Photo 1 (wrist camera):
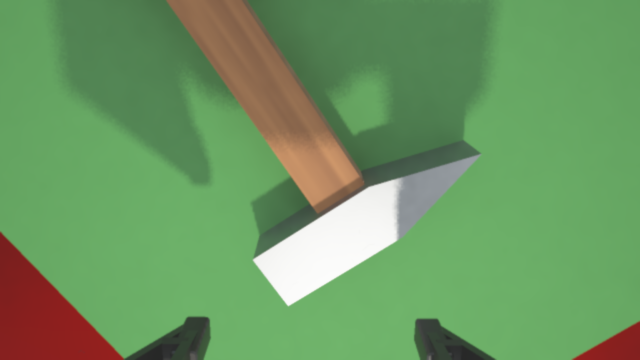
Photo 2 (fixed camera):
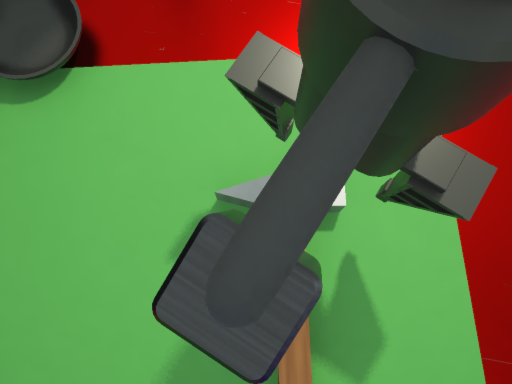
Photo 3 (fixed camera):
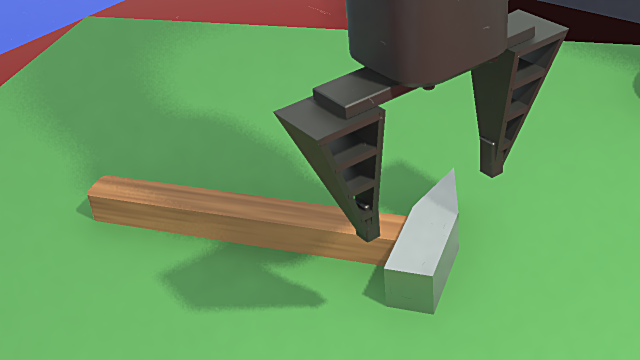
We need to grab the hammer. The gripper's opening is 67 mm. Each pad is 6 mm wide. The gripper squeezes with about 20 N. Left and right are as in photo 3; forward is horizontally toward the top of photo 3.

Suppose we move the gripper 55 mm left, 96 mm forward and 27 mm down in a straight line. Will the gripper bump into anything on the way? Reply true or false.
false
